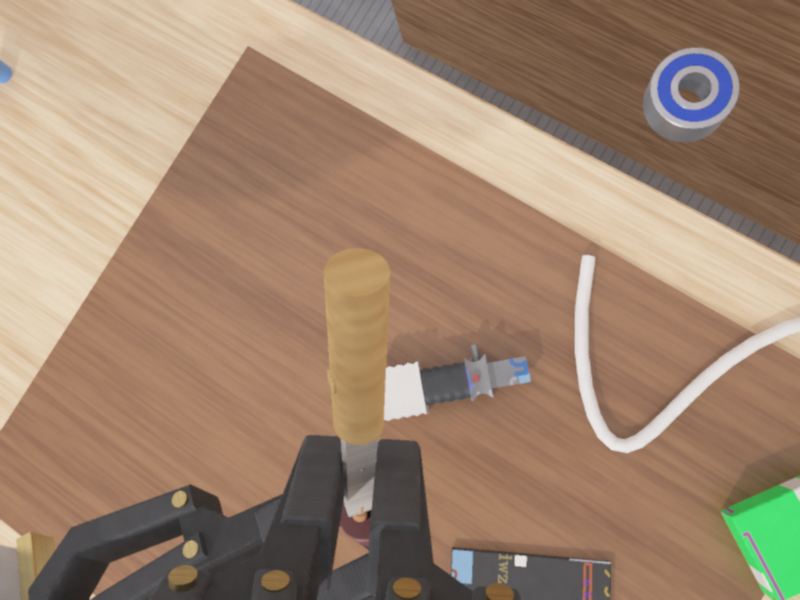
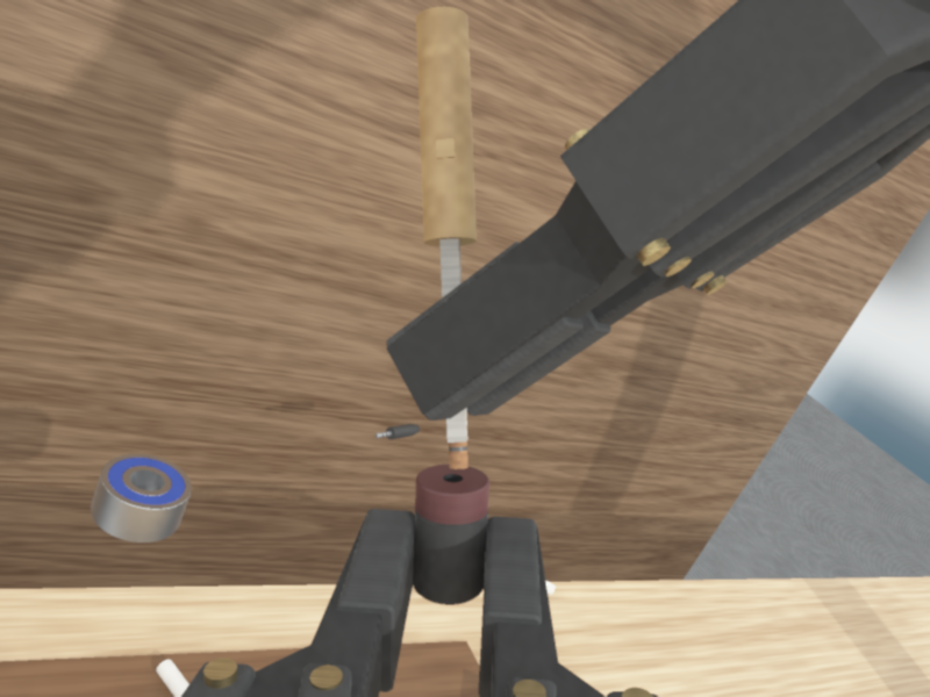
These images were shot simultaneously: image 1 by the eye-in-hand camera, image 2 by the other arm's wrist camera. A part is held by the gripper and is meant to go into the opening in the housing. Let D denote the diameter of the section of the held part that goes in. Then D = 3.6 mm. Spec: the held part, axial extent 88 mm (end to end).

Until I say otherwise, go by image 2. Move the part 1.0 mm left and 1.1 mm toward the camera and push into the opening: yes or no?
No. That move goes the wrong way. Swing the part's rear end 5° right and 18° toward the camera, pivoting on its tip. Move the part 1.0 mm left and 1.1 mm away from the camera. Then slide it straight in.
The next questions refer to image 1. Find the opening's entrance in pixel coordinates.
(365, 511)
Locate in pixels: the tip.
(359, 515)
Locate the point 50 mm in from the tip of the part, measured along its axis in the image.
(358, 406)
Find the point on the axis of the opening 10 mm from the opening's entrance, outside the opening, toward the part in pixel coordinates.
(354, 502)
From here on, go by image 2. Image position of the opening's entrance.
(452, 478)
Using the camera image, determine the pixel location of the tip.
(458, 468)
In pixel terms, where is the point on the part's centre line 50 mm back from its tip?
(449, 211)
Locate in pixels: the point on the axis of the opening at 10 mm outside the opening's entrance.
(455, 430)
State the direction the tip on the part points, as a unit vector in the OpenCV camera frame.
[0.04, 1.00, -0.04]
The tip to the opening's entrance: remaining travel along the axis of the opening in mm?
2.7 mm
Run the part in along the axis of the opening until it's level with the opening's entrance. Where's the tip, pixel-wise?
(458, 480)
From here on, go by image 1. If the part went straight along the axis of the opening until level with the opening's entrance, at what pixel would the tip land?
(362, 517)
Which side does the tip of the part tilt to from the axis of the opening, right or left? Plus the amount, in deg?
left, 15°
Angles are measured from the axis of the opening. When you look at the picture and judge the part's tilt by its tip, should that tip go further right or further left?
The tip should go further right.
